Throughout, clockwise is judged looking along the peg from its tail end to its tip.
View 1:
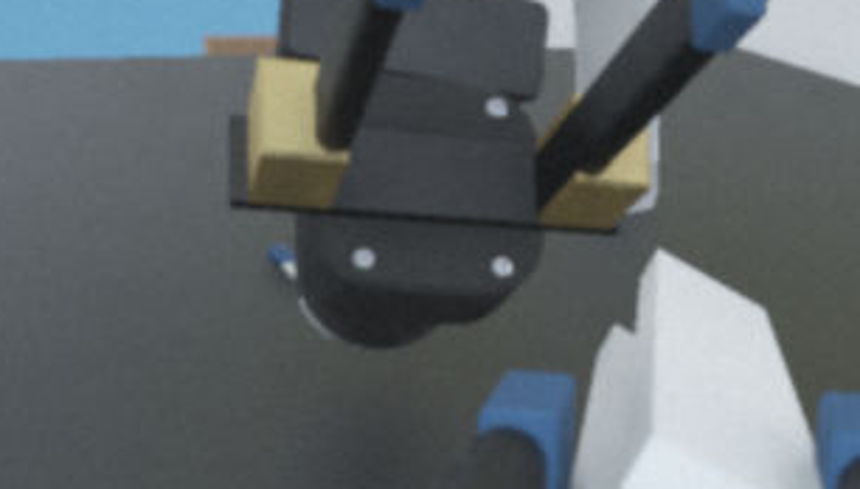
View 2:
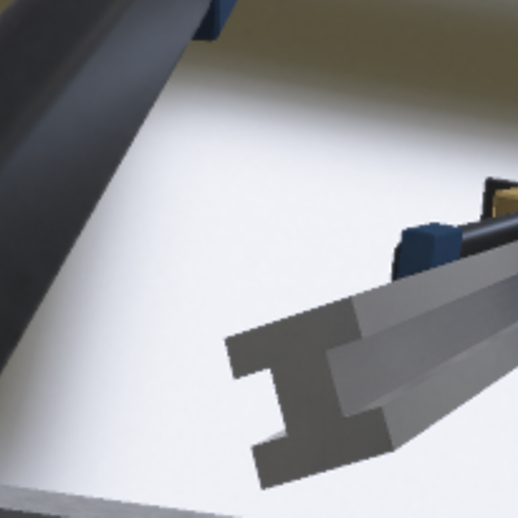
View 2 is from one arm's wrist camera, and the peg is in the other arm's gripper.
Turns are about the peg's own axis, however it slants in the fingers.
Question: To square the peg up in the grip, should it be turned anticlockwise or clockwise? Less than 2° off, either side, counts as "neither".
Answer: Anticlockwise
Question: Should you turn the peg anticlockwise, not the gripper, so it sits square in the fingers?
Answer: Yes
